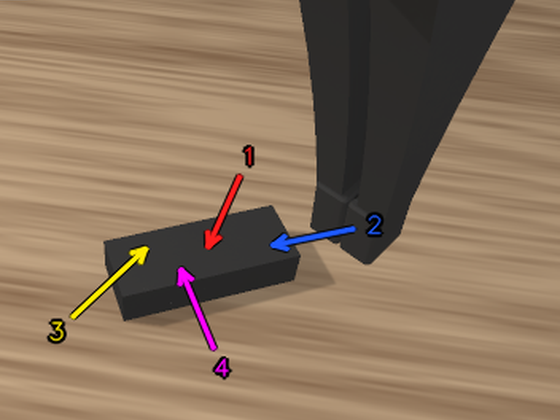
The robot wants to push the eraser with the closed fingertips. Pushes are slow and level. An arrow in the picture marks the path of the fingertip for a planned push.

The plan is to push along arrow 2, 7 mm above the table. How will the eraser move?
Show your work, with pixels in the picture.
The push goes from (353, 228) to (273, 245).
In the picture, it goes mostly left.
The center of mass is at (200, 261).
The push's line passes through the center of mass.
Pushing left, through the center of mass, slides it with almost no turn.
Answer: It slides along with almost no turn.
